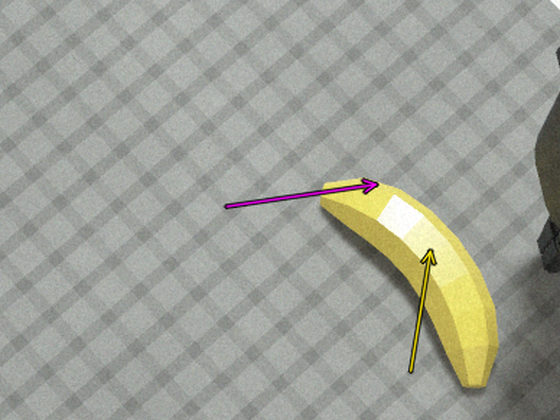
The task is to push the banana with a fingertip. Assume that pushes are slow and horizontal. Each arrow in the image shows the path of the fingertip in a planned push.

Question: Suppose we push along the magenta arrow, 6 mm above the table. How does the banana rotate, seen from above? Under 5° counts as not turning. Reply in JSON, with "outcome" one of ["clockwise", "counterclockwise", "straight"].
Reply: {"outcome": "clockwise"}

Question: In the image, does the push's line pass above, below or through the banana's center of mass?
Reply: Above it

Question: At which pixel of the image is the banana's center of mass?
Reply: [425, 265]

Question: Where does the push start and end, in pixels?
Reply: From [226, 206] to [375, 184]
